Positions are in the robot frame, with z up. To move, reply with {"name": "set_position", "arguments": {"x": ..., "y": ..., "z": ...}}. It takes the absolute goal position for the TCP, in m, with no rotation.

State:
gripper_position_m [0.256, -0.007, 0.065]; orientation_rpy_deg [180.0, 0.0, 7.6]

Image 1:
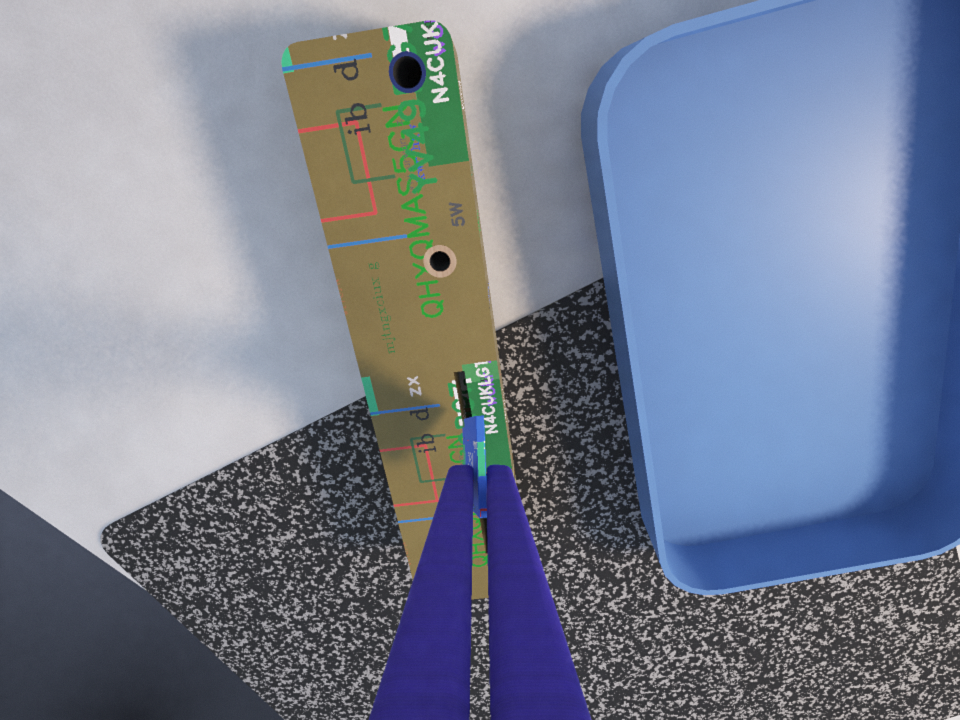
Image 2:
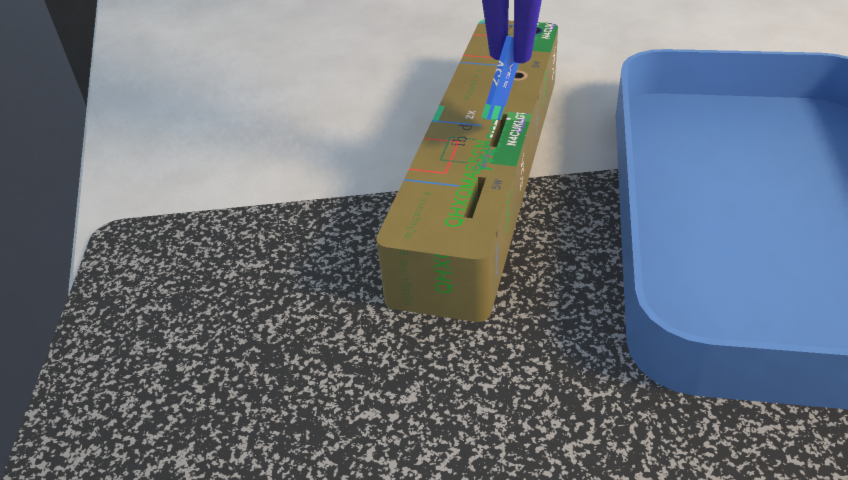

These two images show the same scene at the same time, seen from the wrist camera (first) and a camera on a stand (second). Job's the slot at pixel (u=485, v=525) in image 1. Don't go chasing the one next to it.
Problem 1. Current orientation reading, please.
[180.0, 0.0, 7.6]

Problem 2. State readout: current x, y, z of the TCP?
[0.256, -0.007, 0.065]

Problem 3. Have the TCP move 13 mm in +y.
{"name": "set_position", "arguments": {"x": 0.256, "y": 0.006, "z": 0.065}}
